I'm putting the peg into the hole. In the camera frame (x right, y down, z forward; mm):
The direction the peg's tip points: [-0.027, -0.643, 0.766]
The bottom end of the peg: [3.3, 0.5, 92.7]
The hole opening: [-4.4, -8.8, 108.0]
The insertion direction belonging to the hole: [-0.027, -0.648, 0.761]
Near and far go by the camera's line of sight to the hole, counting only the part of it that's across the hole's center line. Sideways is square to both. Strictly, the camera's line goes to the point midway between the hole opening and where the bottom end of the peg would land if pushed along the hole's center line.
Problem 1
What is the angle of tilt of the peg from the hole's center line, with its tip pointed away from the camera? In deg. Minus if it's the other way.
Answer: 0

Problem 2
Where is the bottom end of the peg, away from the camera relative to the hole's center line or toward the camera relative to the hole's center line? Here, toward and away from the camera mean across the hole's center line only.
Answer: toward

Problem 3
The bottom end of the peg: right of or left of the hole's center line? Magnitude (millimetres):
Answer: right, 7 mm
